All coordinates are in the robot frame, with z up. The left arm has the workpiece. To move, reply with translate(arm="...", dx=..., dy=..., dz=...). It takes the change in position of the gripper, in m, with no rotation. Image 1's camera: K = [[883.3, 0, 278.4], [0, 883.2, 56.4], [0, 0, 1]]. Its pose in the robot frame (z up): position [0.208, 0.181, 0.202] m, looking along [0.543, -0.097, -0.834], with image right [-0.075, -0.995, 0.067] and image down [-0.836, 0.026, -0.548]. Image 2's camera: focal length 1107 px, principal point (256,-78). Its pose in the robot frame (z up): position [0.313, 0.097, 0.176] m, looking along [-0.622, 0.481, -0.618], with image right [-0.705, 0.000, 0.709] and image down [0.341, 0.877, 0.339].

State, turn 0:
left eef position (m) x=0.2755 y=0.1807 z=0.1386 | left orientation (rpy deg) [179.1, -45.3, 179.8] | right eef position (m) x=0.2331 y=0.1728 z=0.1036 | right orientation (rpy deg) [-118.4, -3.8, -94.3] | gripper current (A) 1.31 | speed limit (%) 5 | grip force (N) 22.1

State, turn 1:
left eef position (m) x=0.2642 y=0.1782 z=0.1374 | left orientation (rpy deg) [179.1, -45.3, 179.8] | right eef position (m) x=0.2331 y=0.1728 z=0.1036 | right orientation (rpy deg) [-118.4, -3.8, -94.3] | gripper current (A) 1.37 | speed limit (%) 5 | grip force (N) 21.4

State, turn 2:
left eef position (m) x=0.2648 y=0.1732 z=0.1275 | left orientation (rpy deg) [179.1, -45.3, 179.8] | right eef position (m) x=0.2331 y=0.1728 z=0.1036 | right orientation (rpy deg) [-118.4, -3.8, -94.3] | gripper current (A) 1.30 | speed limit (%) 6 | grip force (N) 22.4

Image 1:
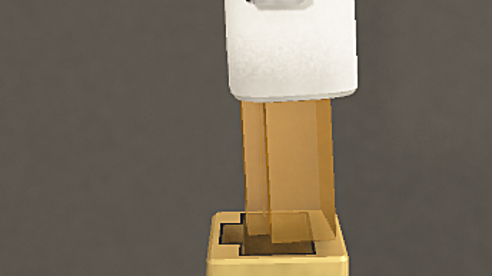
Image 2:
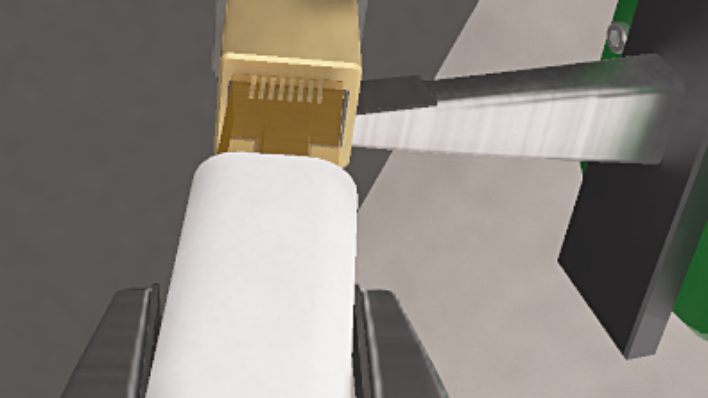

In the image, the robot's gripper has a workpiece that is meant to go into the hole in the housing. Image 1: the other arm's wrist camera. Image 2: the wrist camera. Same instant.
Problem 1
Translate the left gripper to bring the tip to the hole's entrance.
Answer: translate(arm="left", dx=-0.0003, dy=0.0024, dz=-0.0005)
